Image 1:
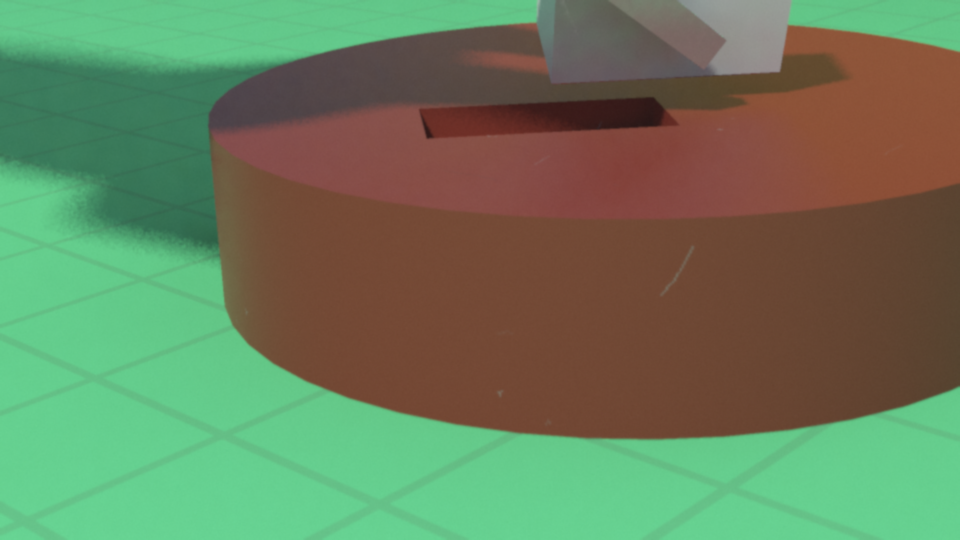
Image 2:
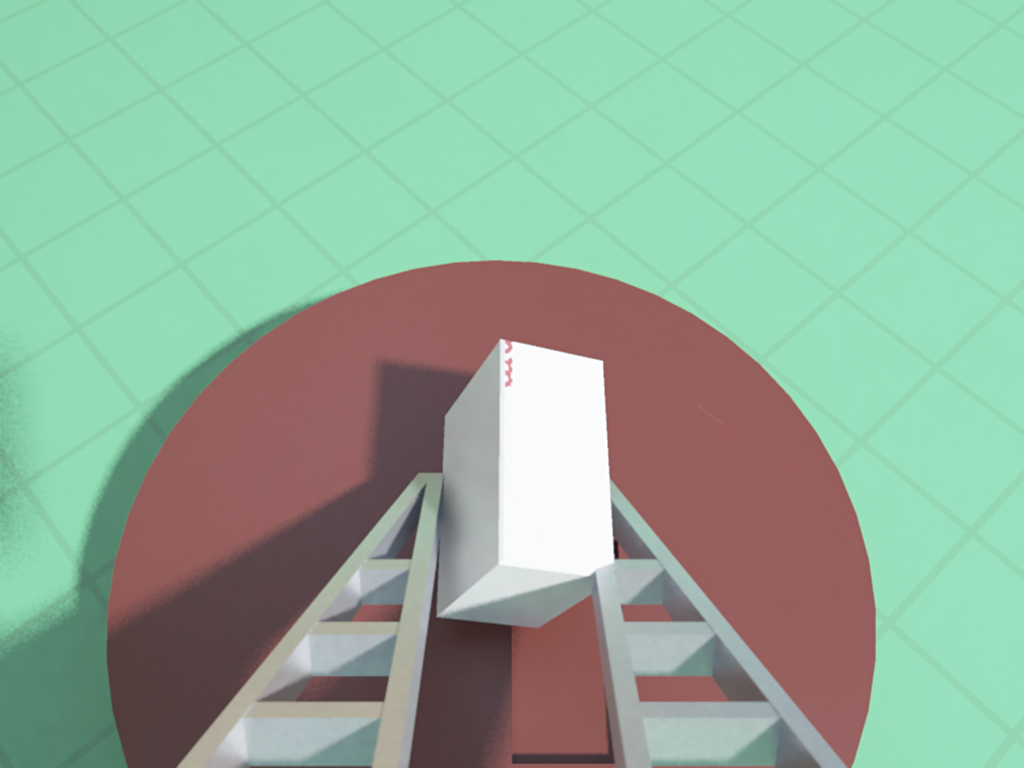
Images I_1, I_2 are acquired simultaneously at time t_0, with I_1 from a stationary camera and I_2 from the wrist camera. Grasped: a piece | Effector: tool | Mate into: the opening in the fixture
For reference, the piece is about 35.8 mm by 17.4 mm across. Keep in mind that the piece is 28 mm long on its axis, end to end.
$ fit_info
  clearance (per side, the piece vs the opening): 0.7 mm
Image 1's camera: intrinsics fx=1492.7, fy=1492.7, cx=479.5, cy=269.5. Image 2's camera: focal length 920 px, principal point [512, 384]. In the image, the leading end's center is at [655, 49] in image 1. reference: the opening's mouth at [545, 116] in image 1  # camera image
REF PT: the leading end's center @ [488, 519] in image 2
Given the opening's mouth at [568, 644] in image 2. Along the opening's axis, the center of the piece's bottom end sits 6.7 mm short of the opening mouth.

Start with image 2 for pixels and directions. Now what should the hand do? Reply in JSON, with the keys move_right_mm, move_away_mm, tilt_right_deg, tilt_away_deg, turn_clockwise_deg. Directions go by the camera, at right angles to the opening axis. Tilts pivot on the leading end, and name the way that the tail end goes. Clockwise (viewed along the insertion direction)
{"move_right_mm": 14.4, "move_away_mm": -18.9, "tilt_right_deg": -22, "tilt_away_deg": -1, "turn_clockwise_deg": 0}
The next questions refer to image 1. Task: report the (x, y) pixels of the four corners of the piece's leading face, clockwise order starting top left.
[539, 27], [750, 16], [775, 72], [554, 84]
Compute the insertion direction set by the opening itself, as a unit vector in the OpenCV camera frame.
[0.03, 0.94, 0.34]
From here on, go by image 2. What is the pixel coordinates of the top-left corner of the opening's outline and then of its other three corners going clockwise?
[512, 538], [618, 538], [631, 764], [512, 764]
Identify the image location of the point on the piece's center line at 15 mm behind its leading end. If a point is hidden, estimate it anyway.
[522, 486]
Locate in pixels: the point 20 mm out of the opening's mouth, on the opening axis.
[575, 609]
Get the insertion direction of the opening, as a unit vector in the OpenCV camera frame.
[0.00, 0.50, 0.86]
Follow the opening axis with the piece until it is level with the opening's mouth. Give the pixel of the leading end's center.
[489, 533]
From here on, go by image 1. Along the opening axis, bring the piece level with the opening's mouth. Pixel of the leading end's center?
[654, 90]
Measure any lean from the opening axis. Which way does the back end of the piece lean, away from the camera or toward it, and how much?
Toward the camera, 22 degrees.
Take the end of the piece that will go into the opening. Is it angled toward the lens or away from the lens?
Away from the lens
